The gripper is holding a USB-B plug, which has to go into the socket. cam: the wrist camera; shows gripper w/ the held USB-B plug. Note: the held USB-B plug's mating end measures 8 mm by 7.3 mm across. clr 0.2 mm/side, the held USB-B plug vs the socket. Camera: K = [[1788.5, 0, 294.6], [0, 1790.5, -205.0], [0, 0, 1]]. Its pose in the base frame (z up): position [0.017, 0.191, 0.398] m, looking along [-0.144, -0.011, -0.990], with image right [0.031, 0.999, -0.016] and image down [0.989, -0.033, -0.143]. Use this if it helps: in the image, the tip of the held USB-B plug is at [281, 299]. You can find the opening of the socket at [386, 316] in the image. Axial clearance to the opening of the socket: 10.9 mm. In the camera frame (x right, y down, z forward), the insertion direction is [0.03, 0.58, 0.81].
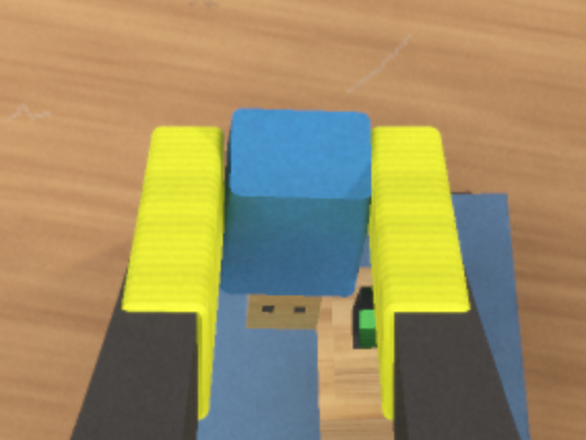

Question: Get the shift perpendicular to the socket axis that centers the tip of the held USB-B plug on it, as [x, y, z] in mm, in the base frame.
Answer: [-1.3, 12.3, -0.7]

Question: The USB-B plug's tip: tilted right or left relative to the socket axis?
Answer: Left

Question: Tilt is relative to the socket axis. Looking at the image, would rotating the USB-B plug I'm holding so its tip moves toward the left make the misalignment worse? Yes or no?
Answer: Yes

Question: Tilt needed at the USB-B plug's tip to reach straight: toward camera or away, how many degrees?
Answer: Away, 4°

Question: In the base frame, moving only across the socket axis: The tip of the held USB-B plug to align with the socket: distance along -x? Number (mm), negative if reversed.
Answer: 1.3

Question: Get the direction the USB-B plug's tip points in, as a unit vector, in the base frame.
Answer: [0.51, -0.09, -0.85]

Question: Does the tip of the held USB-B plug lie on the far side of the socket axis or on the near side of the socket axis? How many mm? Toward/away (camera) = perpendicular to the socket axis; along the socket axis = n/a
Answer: Near side, 1.5 mm

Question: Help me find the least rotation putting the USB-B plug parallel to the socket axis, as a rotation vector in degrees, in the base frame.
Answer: [5, 4, 2]

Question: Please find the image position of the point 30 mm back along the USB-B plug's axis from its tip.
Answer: [297, 177]

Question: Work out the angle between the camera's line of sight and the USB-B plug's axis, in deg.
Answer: 24 degrees

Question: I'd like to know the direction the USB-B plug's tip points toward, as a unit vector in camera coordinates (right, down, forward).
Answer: [-0.06, 0.63, 0.77]

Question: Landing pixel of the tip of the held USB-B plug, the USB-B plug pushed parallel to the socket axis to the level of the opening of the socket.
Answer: [284, 331]

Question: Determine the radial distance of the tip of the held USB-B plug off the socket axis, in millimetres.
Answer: 12.4 mm

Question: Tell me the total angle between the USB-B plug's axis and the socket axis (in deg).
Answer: 7 degrees
